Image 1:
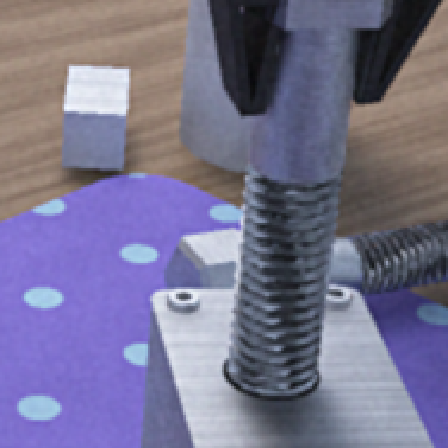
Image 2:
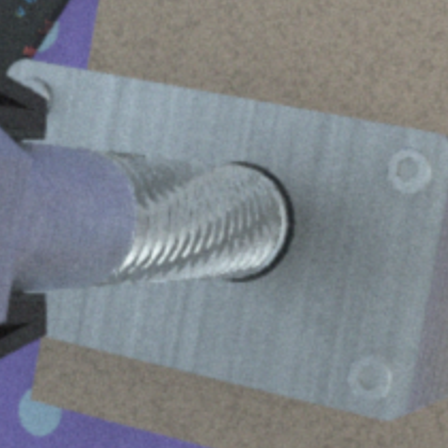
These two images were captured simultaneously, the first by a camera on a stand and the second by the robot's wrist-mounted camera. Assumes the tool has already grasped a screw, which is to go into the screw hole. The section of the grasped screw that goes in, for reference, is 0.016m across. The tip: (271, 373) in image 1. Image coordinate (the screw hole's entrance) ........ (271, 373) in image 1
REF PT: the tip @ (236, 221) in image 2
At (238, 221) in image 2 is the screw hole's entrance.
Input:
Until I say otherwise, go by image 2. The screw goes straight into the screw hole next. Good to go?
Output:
Yes. It's lined up and straight, so push it straight in.
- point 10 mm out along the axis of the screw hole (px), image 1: (276, 324)
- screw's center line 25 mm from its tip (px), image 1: (285, 248)
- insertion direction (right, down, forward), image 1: [-0.03, 0.88, 0.48]
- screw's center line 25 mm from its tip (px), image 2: (148, 219)
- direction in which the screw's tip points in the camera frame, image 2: [0.30, 0.00, 0.95]
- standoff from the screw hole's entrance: 0 mm
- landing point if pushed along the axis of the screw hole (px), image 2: (237, 221)
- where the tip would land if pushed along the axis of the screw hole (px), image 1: (271, 374)
